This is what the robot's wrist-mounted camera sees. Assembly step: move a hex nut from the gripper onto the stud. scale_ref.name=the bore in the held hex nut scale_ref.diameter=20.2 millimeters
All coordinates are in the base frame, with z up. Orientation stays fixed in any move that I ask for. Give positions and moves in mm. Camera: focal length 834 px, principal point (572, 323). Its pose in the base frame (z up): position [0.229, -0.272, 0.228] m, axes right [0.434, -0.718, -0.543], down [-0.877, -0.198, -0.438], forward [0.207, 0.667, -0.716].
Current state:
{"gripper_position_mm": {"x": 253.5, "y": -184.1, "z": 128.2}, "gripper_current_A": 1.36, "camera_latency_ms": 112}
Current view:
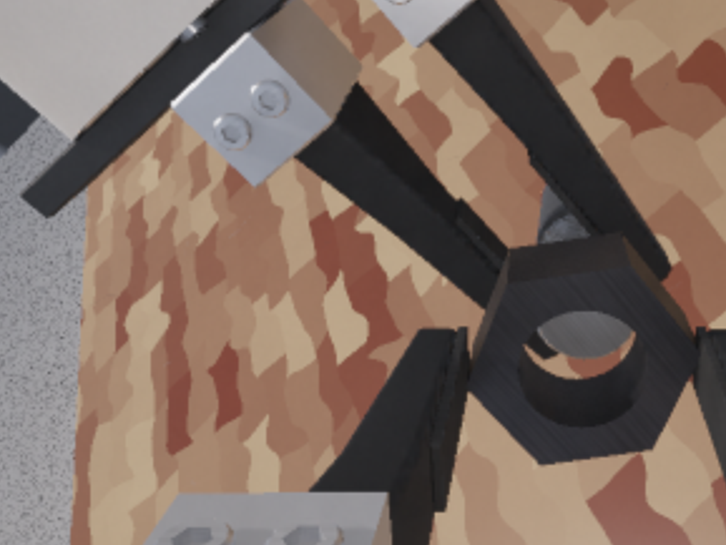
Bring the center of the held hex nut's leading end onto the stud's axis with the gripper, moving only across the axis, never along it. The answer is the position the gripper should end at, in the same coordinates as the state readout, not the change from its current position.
{"x": 253.5, "y": -185.1, "z": 126.8}

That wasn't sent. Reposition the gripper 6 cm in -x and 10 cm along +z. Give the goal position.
{"x": 193.5, "y": -184.1, "z": 228.2}
